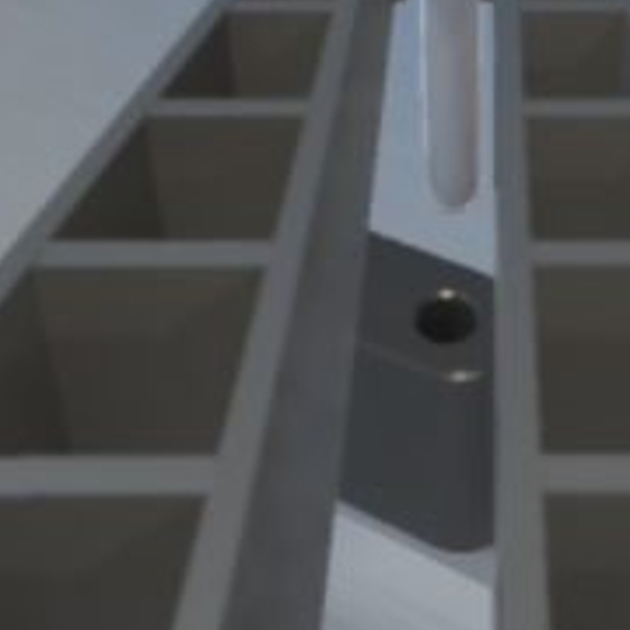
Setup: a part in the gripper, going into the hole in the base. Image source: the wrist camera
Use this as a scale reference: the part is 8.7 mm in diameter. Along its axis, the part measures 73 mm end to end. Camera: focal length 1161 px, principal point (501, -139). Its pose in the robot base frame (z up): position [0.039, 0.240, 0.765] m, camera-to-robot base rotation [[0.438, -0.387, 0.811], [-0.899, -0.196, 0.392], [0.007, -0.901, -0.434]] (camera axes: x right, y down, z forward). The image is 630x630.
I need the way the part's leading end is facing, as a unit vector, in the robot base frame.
[0.00, 0.00, -1.00]
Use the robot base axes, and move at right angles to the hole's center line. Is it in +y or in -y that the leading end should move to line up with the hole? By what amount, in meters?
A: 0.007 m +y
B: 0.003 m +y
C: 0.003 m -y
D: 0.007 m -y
B
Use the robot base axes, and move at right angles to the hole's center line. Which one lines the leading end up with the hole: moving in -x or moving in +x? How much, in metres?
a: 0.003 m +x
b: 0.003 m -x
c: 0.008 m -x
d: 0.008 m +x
a
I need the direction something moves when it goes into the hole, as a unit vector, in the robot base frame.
[0.00, 0.00, -1.00]
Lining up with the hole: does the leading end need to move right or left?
Left
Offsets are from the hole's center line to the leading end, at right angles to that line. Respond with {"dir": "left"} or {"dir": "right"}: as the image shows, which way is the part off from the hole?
{"dir": "right"}
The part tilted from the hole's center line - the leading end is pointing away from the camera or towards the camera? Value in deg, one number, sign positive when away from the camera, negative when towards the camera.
0.0
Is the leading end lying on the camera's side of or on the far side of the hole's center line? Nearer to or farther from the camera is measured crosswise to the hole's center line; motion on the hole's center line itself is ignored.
Camera's side
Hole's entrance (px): (446, 316)
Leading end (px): (454, 205)
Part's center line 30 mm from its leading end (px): (451, 43)
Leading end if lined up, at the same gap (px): (444, 188)
